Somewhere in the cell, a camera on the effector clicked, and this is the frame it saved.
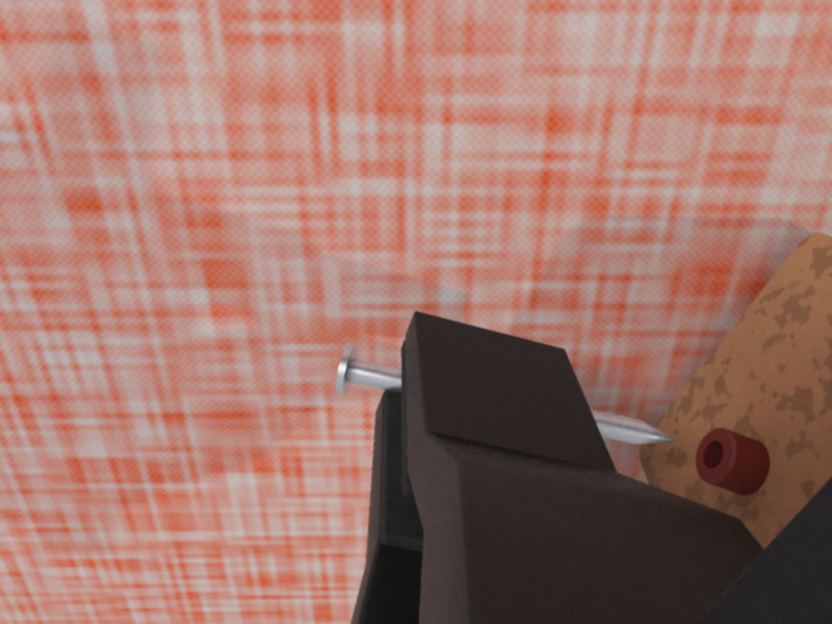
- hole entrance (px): [713, 454]
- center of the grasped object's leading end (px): [674, 439]
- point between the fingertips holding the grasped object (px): [467, 382]
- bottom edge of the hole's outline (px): [708, 468]
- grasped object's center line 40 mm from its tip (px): [403, 381]
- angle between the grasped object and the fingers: 102°
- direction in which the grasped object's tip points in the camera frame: [0.98, 0.20, -0.09]
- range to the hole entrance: 11.0 cm
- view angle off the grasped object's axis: 74°
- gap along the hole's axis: 6.8 mm
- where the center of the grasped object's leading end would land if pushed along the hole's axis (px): [713, 454]
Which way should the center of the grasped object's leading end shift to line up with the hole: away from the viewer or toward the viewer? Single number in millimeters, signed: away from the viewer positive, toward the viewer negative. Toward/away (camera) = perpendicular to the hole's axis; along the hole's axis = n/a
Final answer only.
+0.1
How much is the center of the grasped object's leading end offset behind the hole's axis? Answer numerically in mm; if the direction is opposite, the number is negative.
-0.1
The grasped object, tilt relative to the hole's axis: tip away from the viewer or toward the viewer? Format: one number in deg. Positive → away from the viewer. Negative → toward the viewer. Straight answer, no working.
-18
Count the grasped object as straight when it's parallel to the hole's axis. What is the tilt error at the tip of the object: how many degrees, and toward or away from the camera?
18° toward the camera
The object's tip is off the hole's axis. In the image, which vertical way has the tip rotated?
Up
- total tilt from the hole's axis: 20°
